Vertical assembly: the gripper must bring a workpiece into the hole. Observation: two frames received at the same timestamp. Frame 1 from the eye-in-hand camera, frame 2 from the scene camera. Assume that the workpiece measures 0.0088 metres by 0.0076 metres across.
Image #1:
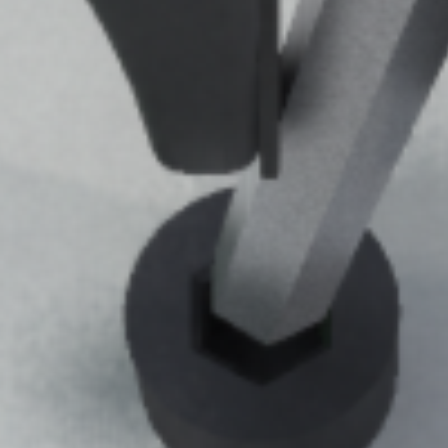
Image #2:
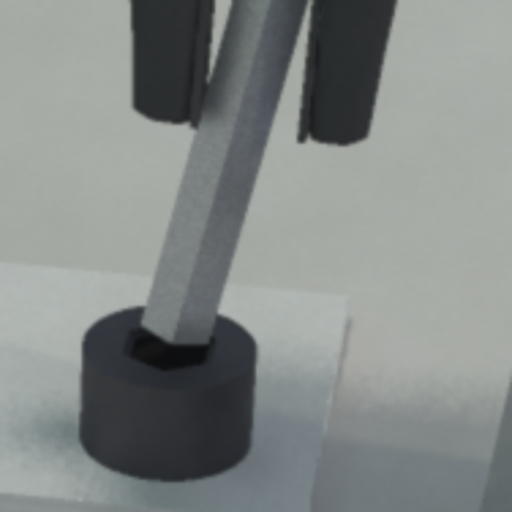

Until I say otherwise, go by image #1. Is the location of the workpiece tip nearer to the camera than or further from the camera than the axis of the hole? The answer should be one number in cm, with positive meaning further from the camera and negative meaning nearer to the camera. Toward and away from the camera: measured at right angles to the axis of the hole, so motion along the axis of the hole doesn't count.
0.08
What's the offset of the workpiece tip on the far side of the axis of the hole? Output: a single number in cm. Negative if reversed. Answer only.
0.08
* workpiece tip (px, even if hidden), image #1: (267, 288)
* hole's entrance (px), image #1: (261, 310)
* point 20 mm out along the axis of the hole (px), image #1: (247, 184)
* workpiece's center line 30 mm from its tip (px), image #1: (352, 76)
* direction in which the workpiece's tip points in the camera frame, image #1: [-0.14, 0.24, 0.96]
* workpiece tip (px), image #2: (175, 328)
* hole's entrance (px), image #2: (169, 346)
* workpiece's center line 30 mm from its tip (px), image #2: (245, 87)
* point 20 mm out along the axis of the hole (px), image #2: (177, 182)
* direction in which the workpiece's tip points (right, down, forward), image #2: [-0.24, 0.79, 0.57]
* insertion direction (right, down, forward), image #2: [-0.04, 0.82, 0.57]
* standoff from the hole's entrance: 0.18 cm
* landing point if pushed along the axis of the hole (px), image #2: (175, 343)
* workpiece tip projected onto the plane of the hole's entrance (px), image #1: (268, 299)
